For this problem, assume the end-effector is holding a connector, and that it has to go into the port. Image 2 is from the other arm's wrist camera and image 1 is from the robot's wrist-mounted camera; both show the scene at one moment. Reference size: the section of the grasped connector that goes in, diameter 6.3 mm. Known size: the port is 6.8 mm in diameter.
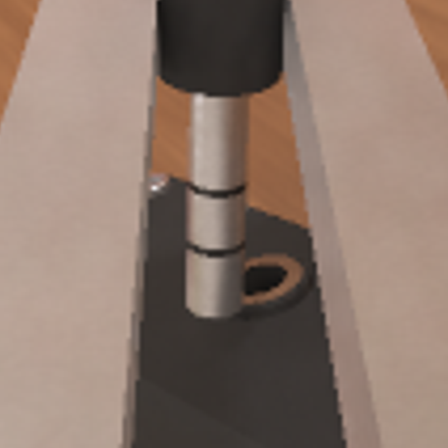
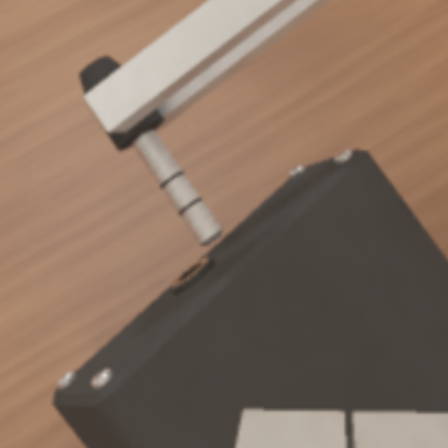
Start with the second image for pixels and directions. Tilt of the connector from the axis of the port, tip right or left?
Left
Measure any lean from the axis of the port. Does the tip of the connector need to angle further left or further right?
Further right
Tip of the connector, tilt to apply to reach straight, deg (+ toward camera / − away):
-15°
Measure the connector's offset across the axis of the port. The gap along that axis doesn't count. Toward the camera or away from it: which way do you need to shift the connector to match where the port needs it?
Away
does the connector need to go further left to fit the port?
yes
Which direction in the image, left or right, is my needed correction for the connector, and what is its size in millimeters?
Left, 9 mm
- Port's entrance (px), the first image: (259, 279)
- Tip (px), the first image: (214, 310)
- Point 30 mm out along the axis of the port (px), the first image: (196, 66)
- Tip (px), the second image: (213, 240)
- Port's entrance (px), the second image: (190, 271)
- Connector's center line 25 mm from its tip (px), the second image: (153, 152)
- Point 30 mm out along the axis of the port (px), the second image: (112, 170)
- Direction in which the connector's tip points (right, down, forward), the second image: [0.58, 0.79, -0.18]
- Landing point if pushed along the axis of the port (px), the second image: (223, 253)
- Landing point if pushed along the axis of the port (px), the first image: (222, 335)
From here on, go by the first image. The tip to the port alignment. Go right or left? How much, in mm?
6 mm right
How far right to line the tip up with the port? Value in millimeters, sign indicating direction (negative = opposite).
6
